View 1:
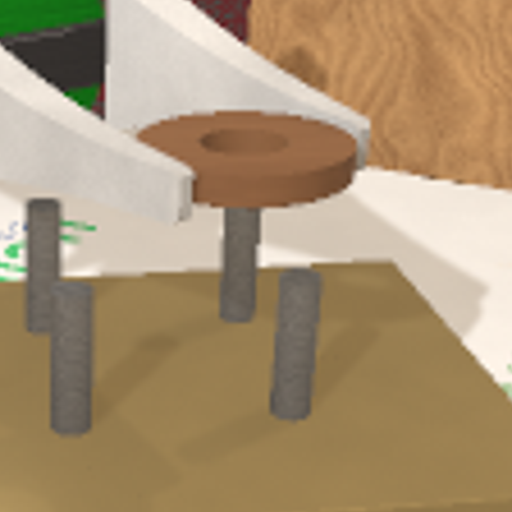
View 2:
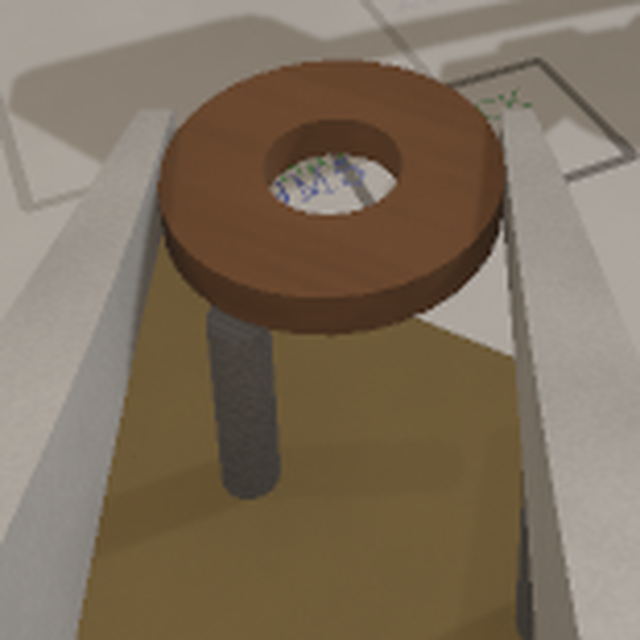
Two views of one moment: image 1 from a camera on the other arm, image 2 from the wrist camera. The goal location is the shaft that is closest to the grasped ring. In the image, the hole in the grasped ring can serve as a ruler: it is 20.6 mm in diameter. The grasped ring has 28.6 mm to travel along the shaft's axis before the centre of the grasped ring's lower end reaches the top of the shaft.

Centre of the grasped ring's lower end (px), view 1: (243, 172)
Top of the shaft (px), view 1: (301, 276)
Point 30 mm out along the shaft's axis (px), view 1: (311, 158)
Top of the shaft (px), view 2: (238, 317)
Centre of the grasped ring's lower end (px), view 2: (334, 201)
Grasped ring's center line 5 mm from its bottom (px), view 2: (333, 175)
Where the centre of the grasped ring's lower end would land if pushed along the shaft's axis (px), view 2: (339, 340)
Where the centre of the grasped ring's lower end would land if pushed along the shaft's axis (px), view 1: (236, 286)
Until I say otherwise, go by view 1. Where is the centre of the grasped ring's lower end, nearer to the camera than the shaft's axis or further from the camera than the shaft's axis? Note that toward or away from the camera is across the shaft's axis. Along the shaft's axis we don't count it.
Nearer
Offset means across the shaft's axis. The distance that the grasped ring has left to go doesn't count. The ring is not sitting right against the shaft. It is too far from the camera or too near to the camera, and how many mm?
Too near to the camera, by 8 mm.
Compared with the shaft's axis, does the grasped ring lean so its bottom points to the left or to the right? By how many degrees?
1.5 degrees right
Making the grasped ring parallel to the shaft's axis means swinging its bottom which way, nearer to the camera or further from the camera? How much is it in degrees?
1.5 degrees further
